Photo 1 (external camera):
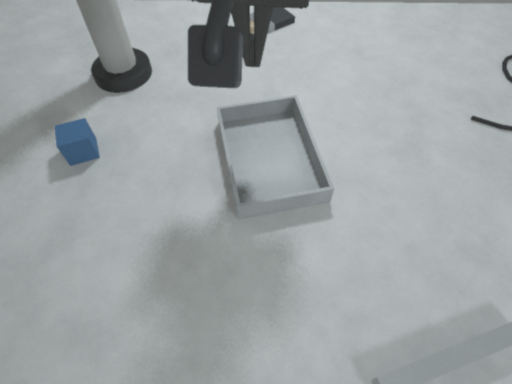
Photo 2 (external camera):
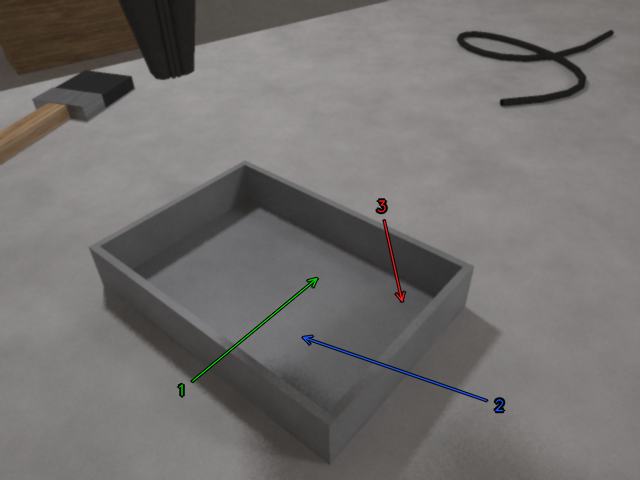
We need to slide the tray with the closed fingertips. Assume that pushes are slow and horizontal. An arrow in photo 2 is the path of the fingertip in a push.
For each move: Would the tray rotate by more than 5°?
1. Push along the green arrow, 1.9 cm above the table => Yes.
